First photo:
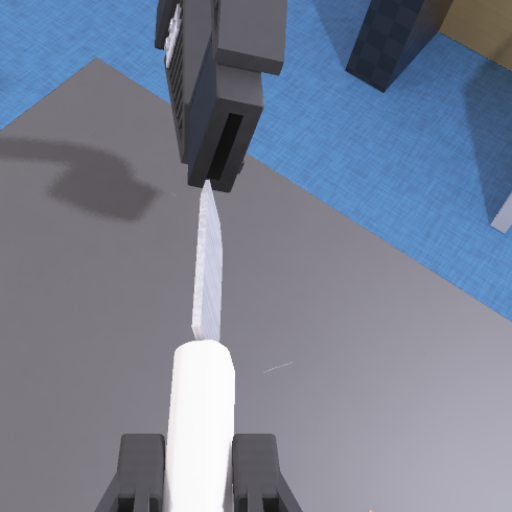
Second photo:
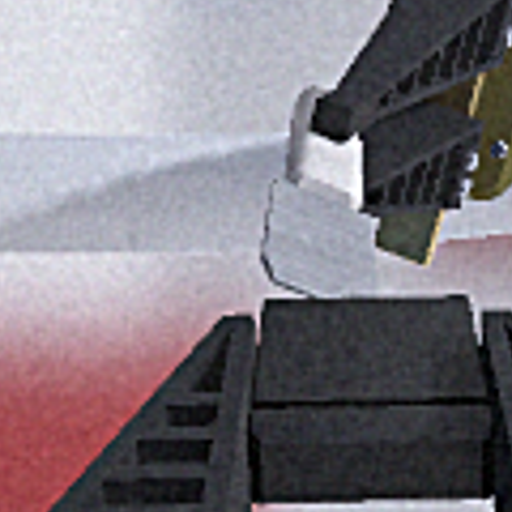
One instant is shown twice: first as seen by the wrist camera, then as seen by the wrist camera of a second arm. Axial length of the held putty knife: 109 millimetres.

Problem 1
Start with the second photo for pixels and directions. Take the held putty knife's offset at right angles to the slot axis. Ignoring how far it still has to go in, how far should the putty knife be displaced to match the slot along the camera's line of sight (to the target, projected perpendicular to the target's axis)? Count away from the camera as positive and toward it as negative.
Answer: -1.2 mm
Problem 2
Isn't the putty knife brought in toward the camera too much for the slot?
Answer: No
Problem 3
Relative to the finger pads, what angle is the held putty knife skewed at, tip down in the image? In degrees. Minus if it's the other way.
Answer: -3
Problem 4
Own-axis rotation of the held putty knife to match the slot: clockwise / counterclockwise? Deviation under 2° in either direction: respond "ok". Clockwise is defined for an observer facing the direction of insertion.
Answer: Clockwise
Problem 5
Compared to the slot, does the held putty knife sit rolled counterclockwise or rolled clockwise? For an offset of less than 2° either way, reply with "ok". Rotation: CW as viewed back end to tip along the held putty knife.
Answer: Counterclockwise
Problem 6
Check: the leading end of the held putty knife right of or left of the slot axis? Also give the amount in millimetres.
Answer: Left, 7.3 mm
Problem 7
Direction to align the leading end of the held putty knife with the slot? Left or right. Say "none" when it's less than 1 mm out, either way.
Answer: Right
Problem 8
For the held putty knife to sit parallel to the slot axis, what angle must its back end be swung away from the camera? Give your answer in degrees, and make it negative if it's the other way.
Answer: -3
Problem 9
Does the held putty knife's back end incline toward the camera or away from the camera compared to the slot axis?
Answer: Away
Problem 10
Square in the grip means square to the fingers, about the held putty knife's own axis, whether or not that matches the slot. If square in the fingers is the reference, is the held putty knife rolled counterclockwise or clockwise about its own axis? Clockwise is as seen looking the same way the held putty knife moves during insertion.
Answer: Counterclockwise
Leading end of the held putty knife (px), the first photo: (213, 202)
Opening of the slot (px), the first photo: (224, 148)
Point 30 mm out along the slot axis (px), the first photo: (227, 234)
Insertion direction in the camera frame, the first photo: [0.00, -0.73, 0.68]
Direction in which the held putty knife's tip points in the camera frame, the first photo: [0.05, -0.72, 0.69]
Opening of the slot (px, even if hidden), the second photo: (366, 331)
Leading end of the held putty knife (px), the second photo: (319, 299)
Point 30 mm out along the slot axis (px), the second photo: (363, 247)
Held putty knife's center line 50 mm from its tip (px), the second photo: (322, 193)
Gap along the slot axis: 12.8 mm
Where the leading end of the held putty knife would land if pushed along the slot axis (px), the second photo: (318, 338)
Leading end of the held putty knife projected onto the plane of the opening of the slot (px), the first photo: (212, 167)
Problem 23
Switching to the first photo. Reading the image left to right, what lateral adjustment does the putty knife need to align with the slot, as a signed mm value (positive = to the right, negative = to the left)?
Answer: +3.1 mm
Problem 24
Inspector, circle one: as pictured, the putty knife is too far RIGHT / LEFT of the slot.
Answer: Left
